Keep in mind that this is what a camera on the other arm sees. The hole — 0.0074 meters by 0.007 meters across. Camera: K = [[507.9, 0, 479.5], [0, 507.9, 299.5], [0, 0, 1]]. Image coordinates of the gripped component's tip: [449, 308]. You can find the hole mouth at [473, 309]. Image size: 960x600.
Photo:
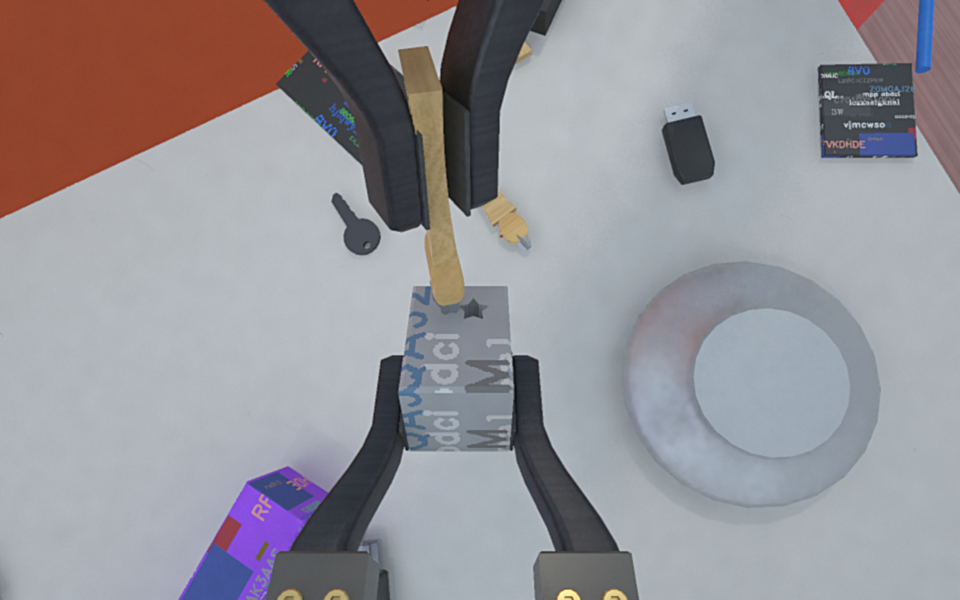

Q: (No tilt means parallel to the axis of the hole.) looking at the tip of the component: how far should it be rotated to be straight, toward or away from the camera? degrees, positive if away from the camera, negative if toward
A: -4°

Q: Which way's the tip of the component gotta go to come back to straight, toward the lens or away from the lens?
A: Toward

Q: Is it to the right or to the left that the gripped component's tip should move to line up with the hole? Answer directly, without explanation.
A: Right

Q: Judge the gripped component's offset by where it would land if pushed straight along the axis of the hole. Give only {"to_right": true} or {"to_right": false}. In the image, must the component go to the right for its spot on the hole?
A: {"to_right": true}

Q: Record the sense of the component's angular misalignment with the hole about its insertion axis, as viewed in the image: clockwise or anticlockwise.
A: anticlockwise

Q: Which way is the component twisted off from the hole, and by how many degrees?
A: Counterclockwise, 11°

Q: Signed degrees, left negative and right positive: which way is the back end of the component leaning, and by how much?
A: -2°

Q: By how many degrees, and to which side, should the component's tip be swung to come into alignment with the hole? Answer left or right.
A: 2 degrees, left

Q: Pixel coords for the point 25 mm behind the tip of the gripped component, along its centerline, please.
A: [438, 224]

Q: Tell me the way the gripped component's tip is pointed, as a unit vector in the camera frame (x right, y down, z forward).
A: [0.04, 0.66, 0.75]

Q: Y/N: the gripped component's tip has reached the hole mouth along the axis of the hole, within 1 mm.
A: Yes

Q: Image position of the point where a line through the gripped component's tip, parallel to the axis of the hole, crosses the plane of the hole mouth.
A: [449, 309]
